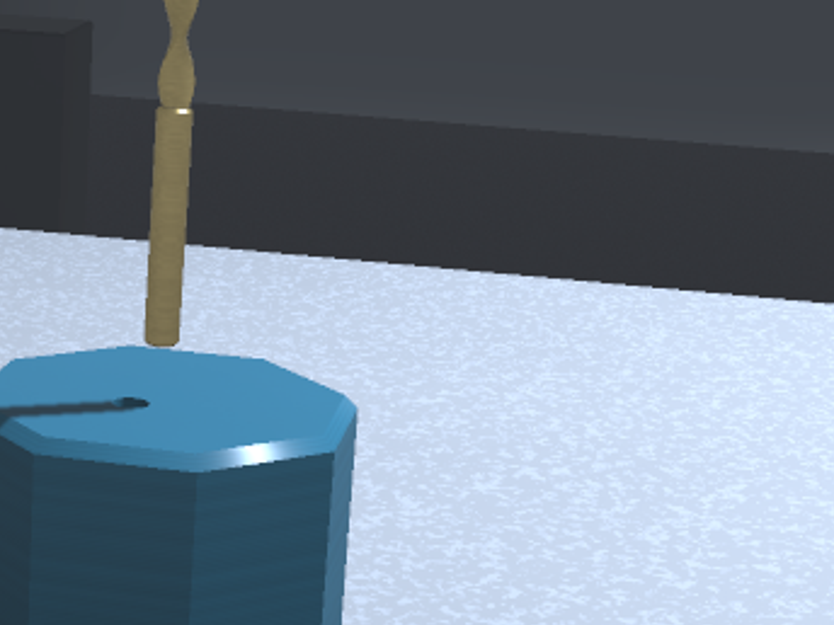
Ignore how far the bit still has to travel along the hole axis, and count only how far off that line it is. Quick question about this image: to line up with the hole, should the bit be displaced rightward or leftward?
It should be displaced leftward.
